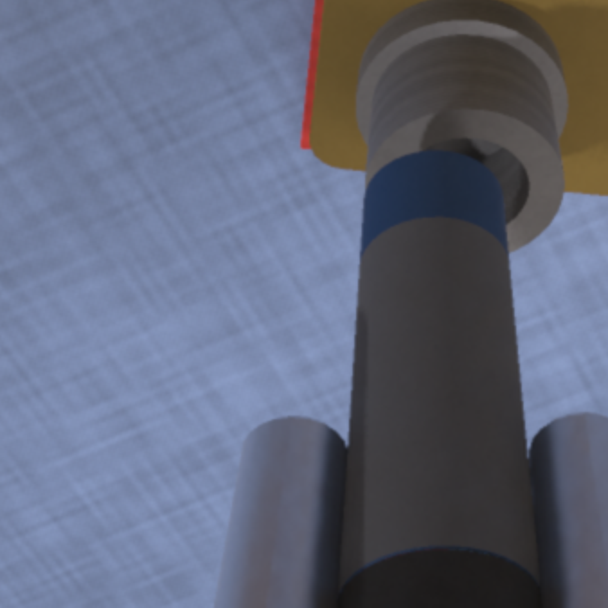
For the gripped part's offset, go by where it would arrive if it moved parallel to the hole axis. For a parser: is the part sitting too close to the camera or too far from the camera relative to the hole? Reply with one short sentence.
It is too close to the camera.

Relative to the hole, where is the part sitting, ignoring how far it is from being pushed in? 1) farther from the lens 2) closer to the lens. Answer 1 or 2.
2

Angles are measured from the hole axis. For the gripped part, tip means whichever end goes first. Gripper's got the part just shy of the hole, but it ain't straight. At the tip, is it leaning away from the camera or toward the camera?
Toward

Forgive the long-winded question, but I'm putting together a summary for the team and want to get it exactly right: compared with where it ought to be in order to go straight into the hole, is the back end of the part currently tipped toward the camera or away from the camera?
Away

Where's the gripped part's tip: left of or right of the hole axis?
left

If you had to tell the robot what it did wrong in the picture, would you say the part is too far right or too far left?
I'd say it's too far left.

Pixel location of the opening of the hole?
(464, 189)

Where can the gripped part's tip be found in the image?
(433, 200)

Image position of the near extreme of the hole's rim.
(464, 138)

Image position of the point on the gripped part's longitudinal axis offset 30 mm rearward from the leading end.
(438, 485)

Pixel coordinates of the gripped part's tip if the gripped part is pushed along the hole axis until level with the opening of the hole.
(433, 142)

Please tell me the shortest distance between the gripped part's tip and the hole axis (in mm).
7.6 mm
